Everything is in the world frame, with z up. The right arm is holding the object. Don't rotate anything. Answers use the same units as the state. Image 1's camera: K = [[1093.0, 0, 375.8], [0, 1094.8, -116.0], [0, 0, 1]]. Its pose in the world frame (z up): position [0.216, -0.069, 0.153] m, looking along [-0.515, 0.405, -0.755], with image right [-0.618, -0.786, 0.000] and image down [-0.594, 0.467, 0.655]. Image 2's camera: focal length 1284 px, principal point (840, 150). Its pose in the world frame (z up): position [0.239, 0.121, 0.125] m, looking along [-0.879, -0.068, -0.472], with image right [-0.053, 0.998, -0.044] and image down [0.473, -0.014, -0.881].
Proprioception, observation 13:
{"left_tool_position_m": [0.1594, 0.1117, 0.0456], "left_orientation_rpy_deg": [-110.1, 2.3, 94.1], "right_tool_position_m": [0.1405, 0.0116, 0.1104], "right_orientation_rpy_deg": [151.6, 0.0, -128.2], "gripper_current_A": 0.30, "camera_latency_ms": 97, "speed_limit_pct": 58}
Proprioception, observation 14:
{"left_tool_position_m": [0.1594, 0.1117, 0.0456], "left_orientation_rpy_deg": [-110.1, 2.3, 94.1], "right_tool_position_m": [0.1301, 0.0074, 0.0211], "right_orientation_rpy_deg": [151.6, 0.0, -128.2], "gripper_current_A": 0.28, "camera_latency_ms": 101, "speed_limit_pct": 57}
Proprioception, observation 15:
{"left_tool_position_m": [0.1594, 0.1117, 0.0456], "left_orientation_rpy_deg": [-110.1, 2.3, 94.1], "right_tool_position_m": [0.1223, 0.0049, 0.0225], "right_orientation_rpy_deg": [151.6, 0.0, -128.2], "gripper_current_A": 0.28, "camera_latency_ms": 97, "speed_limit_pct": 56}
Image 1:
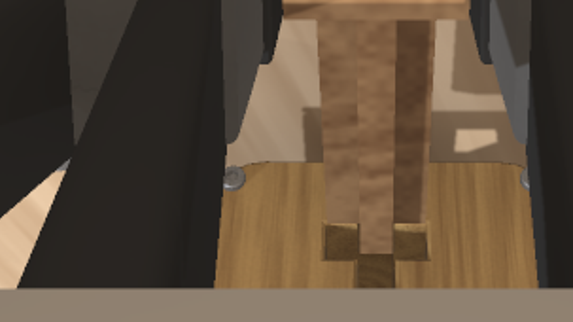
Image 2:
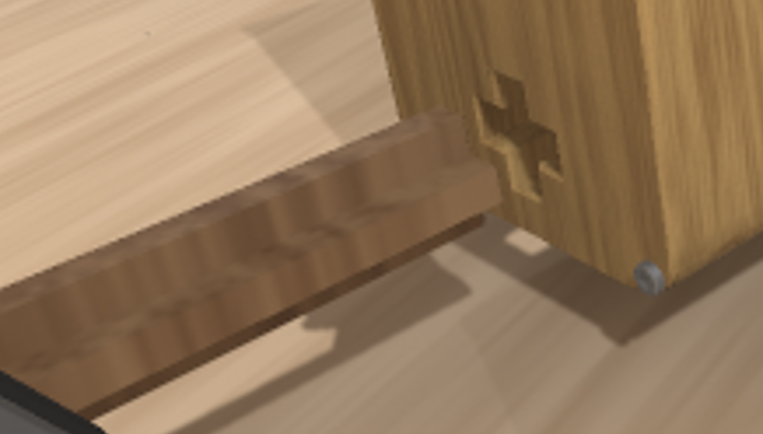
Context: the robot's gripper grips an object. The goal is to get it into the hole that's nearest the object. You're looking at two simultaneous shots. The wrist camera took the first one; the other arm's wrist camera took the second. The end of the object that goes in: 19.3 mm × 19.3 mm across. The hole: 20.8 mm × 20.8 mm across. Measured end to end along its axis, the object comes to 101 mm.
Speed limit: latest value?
56%

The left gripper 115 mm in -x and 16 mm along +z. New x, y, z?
[0.0444, 0.1117, 0.0616]
